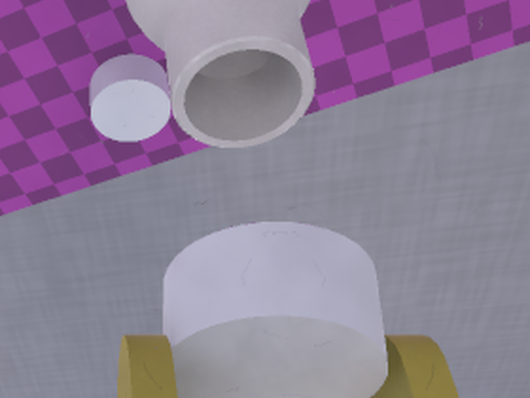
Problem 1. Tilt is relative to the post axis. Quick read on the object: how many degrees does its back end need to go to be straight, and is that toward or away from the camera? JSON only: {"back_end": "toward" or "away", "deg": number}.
{"back_end": "toward", "deg": 3}

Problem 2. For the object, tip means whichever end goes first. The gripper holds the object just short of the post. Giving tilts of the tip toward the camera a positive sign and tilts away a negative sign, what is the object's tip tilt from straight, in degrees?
+3°

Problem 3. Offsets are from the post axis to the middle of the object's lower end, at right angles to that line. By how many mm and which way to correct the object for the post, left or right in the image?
1.0 mm right

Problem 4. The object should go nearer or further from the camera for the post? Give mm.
Nearer, 3.6 mm.

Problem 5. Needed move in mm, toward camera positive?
3.6 mm

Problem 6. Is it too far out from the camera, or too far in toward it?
Too far out from the camera, 3.6 mm.

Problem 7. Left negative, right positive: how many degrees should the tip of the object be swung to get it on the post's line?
-5°

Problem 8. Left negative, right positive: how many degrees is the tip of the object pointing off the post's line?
5°
